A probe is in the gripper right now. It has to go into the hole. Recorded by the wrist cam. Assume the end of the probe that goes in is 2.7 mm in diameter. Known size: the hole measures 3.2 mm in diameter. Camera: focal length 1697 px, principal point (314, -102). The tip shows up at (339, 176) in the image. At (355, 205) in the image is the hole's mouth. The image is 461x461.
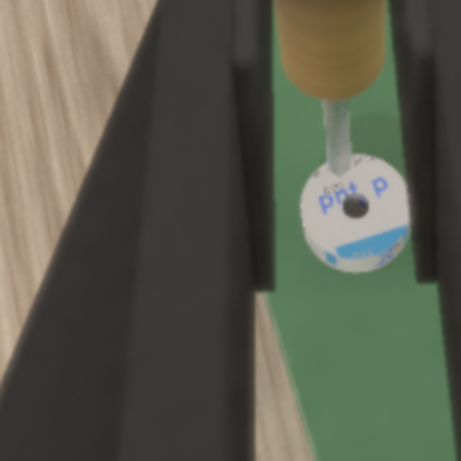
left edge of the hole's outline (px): (342, 207)
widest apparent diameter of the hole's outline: 27 px
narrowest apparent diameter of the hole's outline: 26 px
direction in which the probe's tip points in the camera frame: [0.03, 0.52, 0.86]
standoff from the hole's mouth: 0.0094 m
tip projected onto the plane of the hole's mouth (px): (342, 206)
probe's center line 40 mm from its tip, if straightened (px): (323, 13)
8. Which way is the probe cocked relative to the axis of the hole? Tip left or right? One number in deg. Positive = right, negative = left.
-1
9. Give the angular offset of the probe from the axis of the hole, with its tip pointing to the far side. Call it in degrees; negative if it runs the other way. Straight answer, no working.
0
